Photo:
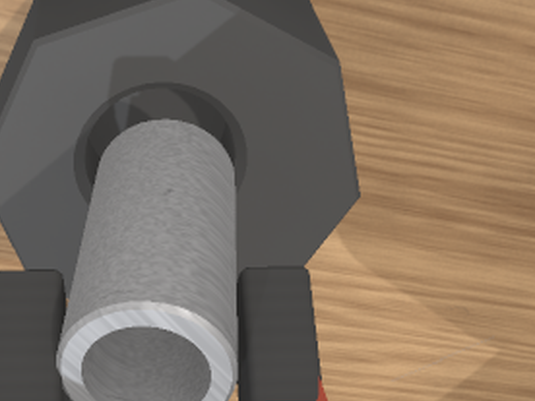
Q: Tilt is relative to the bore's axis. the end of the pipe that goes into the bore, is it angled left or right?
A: right

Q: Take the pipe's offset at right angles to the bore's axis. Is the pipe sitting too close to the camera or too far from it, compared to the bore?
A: Too close

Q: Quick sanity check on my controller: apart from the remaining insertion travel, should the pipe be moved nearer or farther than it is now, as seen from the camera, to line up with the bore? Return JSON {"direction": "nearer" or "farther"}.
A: {"direction": "farther"}
